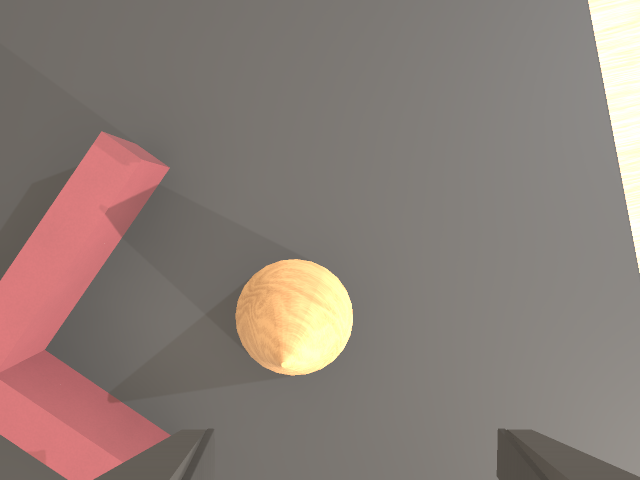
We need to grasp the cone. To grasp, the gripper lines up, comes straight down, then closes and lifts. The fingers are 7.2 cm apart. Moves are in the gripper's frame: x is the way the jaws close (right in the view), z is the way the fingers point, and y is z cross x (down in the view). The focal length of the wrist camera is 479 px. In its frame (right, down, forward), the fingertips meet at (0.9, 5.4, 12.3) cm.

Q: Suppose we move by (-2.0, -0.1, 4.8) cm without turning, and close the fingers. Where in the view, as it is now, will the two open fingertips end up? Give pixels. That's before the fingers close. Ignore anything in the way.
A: (186, 382) and (388, 382)

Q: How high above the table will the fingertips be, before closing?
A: 3.8 cm

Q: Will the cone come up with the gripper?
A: No

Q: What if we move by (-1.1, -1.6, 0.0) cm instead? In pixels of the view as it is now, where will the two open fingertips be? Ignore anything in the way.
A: (169, 392) and (453, 392)

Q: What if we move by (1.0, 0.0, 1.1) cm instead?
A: (259, 432) and (518, 432)
